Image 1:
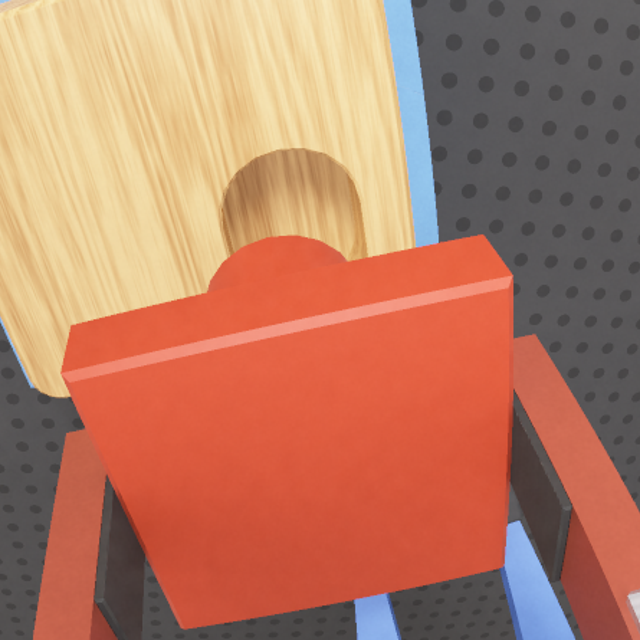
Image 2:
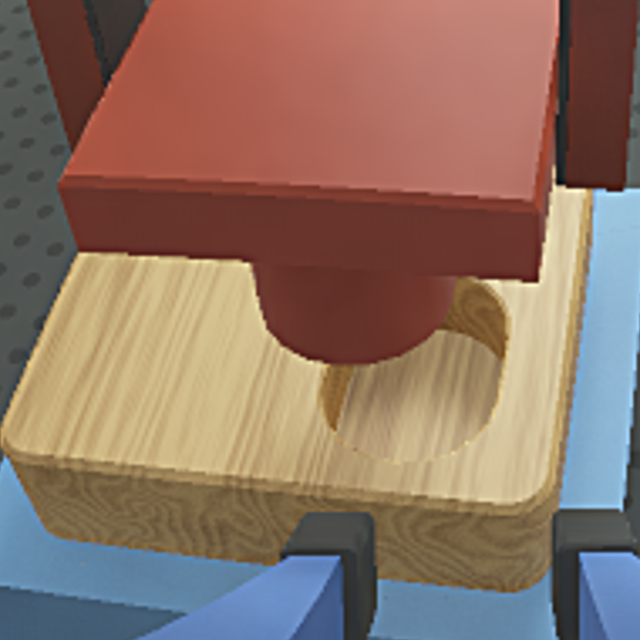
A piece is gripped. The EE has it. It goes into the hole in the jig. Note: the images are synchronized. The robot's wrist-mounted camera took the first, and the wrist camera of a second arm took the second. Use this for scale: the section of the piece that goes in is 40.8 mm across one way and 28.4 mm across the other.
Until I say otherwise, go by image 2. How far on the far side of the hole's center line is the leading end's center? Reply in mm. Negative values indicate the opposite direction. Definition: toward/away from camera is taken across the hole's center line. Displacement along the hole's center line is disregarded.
-3
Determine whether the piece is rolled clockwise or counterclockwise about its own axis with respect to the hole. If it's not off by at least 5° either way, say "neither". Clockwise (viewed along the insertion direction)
neither
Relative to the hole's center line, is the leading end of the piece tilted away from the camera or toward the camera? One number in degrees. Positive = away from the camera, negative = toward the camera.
0
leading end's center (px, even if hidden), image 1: [289, 330]
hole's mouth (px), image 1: [297, 243]
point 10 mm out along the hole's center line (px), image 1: [303, 265]
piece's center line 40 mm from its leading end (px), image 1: [320, 484]
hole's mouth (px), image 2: [415, 357]
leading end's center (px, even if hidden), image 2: [364, 267]
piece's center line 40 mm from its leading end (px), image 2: [339, 51]
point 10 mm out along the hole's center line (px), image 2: [411, 317]
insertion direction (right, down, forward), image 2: [0.03, 0.60, 0.80]
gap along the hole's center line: 25 mm
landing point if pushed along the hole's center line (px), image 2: [379, 375]
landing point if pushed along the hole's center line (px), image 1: [276, 265]
